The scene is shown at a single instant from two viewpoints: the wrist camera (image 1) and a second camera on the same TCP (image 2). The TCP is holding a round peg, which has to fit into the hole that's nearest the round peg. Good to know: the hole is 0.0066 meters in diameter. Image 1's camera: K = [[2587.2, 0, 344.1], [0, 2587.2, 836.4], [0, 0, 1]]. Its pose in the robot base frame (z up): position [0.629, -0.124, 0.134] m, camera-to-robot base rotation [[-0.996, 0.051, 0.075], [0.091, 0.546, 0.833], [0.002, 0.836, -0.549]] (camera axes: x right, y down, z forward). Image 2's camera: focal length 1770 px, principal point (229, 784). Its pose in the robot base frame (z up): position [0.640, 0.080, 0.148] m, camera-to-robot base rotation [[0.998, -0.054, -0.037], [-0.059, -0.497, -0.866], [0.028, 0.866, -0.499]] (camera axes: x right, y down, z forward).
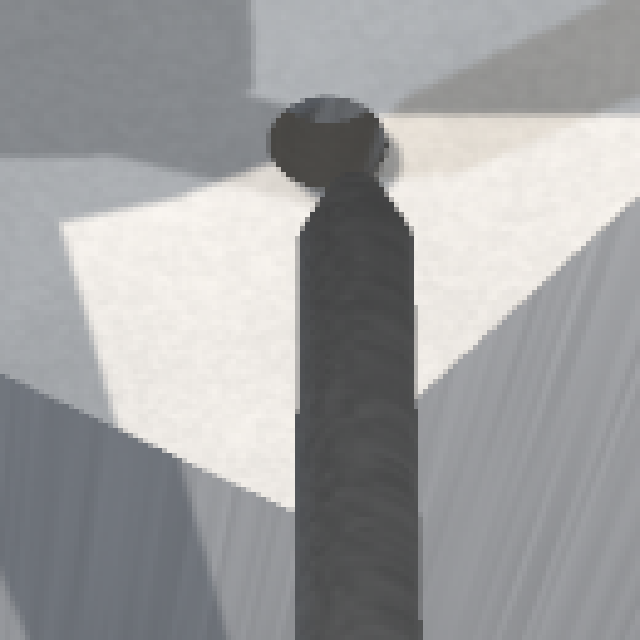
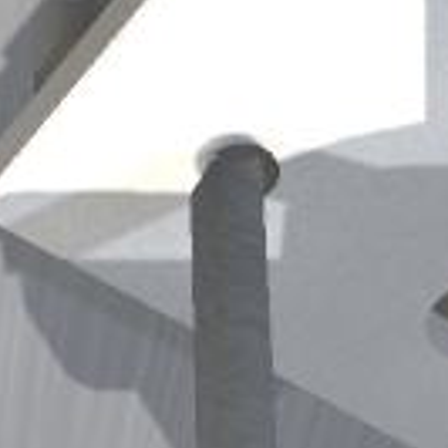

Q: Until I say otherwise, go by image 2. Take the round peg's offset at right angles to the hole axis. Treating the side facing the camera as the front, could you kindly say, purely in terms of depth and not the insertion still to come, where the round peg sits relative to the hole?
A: In front of it

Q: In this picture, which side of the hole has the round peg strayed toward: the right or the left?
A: It has strayed toward the left.

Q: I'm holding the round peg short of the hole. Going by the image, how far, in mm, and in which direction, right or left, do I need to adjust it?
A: 1 mm, right

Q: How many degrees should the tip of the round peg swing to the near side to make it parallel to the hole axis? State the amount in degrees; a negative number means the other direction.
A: 0
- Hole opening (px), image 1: (327, 144)
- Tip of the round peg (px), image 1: (355, 194)
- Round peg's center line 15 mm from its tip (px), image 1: (356, 397)
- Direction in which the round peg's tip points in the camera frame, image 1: [0.00, -0.84, 0.55]
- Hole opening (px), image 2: (242, 173)
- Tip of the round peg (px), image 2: (225, 170)
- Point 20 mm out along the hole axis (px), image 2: (249, 344)
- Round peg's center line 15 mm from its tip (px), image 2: (230, 298)
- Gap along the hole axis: 2 mm
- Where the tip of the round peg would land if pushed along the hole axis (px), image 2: (225, 155)
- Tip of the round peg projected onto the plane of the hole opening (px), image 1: (355, 171)
